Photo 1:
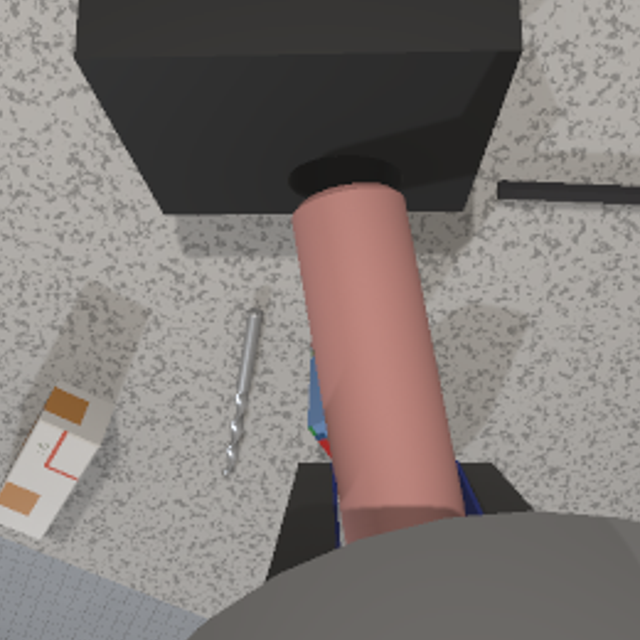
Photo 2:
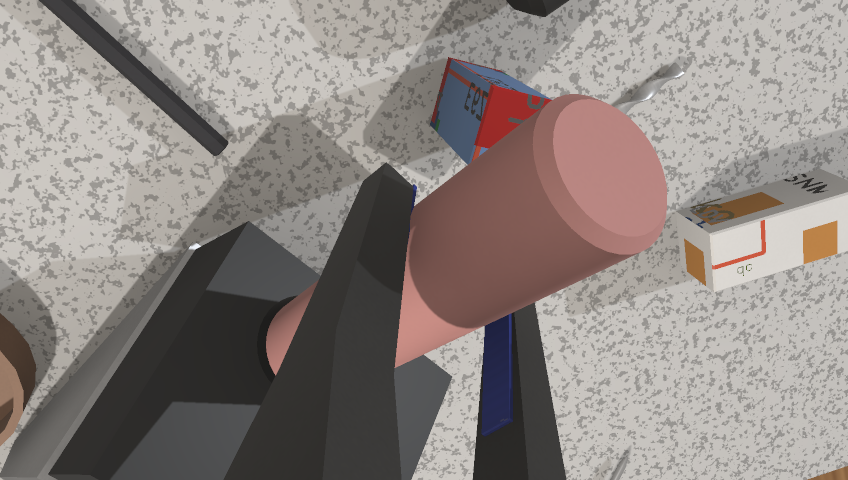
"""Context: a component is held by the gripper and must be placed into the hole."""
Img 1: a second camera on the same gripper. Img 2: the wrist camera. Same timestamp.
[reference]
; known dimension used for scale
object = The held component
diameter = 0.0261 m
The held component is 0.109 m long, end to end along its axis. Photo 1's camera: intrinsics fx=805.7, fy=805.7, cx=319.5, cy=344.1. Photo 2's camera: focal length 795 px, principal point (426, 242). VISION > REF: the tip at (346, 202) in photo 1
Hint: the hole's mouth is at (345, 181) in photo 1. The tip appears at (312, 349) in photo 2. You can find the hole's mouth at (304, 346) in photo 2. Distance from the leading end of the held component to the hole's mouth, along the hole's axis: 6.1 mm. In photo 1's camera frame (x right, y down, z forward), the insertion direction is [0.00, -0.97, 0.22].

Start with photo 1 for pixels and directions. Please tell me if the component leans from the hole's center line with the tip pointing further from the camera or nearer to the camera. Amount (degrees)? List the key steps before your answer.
If it were straight, the component would be seen about 67° from end-on
It's seen about 70° from end-on
Its back end leans 70 - 67 = 3° further from the camera, so its tip points nearer to the camera
=> Nearer, 3 degrees
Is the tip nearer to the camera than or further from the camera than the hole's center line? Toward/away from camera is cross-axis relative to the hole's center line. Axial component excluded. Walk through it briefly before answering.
Photo 1: tip at (346, 202), hole at (345, 181)
Photo 2: tip at (312, 349), hole at (304, 346)
Let g be the gap along the axis, d the offset away from photo 1's camera, and s the offset to the right in photo 1
s ≈ 0.2 mm
In photo 1 it looks 4.7 mm out along the axis: 0.91 g + 0.41 d = 4.7
In photo 2 it looks 1.3 mm across the axis (down is positive): -0.72 d - 0.7 s = 1.3
Solving: g = 6.1 mm, d = -2.0 mm
=> Nearer
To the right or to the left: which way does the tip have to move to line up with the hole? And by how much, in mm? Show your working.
Tip at (346, 202), hole at (345, 181)
Gap along the axis ≈ 6.1 mm
Pushed straight in, it lands at (346, 177)
Its miss has a component of 0.7 px to the right
Scale that way ≈ 4.33 px/mm
Offset = 0.7 / 4.33 = 0.2 mm
=> Left, 0.2 mm
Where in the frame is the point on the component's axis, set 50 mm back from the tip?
(385, 418)
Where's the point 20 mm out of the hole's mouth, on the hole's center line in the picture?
(346, 263)
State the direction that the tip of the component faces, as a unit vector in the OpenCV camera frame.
[-0.16, -0.97, 0.17]
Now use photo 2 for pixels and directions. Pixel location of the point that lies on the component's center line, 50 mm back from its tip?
(410, 289)
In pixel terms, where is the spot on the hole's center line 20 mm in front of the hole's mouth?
(345, 336)
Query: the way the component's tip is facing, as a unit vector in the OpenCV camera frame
[-0.51, 0.35, 0.78]
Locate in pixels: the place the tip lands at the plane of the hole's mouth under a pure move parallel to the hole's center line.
(300, 352)
